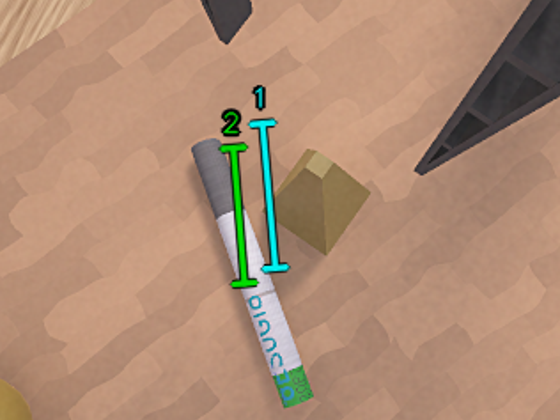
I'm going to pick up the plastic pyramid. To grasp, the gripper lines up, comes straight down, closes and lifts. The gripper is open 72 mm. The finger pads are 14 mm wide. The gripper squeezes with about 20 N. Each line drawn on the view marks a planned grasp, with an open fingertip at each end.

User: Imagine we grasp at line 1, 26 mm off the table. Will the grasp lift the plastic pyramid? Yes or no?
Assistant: No
